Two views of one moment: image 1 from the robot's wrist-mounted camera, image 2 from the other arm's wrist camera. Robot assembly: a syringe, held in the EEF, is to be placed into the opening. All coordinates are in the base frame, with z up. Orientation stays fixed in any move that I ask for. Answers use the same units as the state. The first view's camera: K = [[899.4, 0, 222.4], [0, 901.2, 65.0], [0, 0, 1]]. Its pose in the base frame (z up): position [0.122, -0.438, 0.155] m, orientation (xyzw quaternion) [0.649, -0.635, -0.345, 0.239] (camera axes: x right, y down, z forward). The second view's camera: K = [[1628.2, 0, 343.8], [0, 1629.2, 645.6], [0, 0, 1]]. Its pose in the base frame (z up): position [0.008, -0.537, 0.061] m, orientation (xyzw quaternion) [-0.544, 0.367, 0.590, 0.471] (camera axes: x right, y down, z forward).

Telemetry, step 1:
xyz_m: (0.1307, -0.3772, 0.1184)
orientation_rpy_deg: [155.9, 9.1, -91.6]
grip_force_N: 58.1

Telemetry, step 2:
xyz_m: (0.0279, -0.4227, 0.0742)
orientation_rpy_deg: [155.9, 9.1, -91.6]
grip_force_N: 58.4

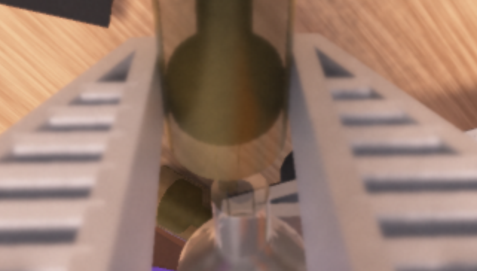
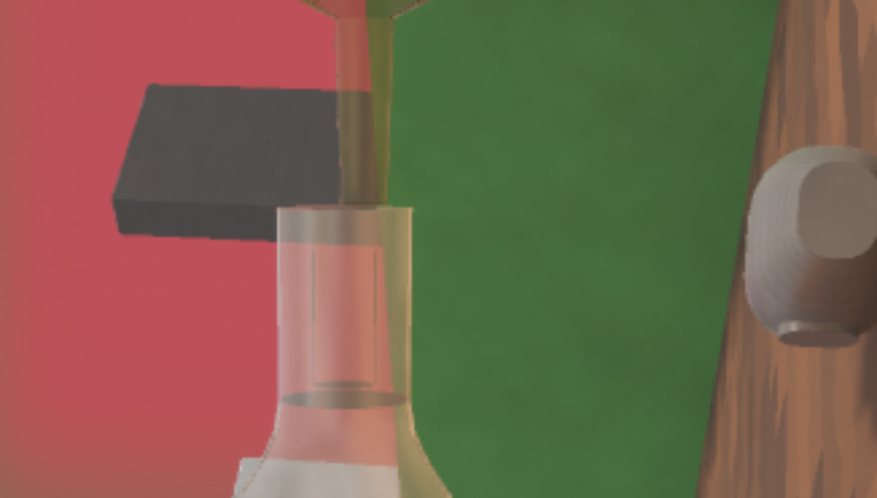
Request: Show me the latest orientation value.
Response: [155.9, 9.1, -91.6]
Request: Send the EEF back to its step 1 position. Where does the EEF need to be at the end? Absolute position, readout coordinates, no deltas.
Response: (0.1307, -0.3772, 0.1184)
